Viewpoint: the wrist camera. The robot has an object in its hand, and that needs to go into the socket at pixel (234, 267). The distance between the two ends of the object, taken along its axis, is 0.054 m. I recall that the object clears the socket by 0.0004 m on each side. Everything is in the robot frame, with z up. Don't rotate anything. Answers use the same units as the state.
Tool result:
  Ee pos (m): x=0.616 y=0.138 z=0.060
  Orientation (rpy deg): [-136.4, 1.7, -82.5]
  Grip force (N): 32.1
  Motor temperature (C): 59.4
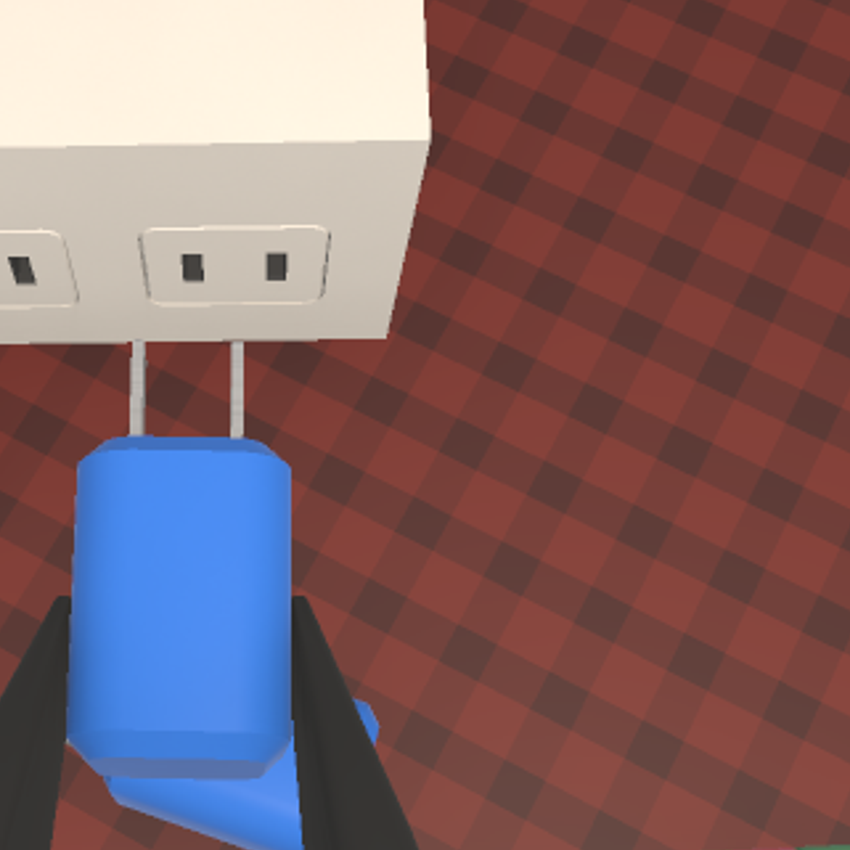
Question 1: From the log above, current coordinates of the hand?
x=0.616 y=0.138 z=0.060
